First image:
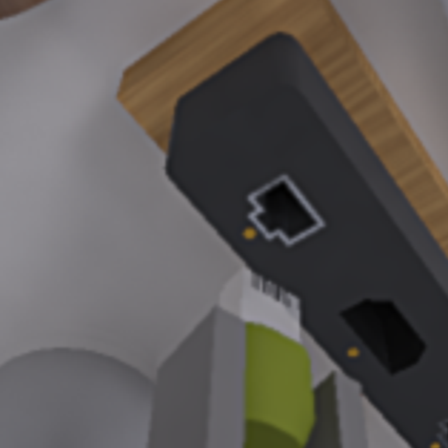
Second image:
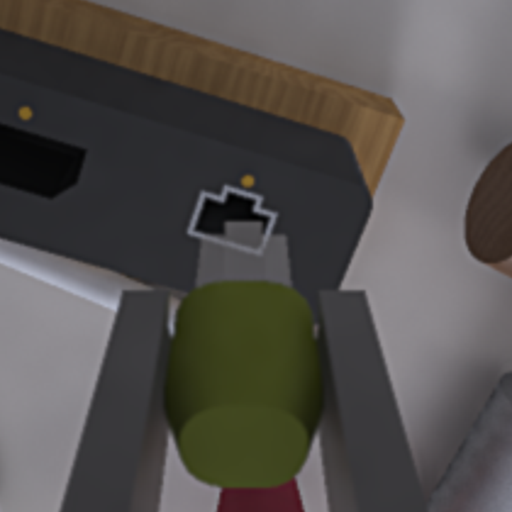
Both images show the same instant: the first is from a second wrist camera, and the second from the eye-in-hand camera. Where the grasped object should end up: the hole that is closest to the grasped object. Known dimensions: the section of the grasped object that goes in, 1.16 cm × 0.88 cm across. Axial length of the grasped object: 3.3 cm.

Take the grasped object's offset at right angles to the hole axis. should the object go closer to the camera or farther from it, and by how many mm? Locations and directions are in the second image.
farther from the camera, 5.9 mm
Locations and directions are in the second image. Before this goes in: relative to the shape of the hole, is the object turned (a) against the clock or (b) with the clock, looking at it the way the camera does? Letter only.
a
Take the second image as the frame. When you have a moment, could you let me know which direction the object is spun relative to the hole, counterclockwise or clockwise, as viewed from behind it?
Counterclockwise
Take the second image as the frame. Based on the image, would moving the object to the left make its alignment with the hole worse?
No
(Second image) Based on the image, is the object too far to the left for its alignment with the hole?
No
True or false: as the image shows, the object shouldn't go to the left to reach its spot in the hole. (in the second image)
False
